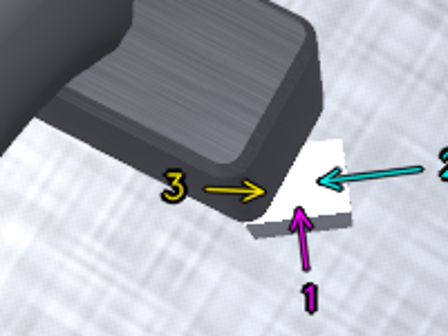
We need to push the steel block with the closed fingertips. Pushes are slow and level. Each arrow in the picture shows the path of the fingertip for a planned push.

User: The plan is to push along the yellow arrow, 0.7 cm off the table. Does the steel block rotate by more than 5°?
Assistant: No
